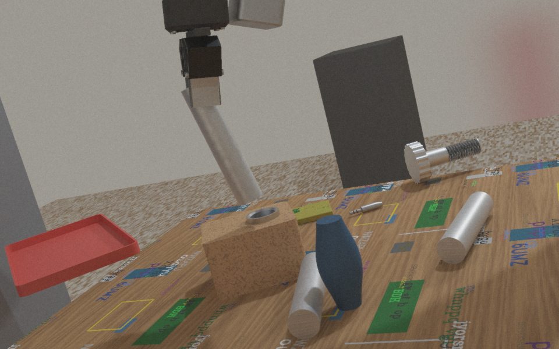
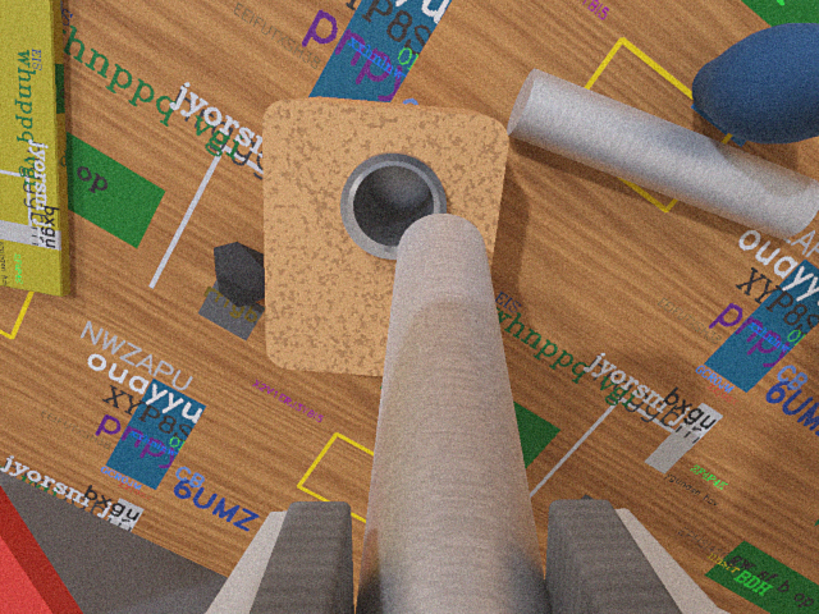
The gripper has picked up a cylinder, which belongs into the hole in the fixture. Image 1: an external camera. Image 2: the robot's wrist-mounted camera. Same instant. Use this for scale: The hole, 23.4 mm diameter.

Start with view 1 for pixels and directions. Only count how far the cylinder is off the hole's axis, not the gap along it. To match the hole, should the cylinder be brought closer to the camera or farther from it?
Farther
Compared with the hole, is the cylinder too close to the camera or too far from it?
Too close
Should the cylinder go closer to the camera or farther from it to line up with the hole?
Farther
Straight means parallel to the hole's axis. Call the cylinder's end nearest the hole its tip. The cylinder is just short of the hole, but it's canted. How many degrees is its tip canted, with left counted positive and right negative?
-11.2°
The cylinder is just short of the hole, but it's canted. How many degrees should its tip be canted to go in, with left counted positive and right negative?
+11.2°
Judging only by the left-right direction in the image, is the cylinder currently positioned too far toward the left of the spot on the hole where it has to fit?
Yes
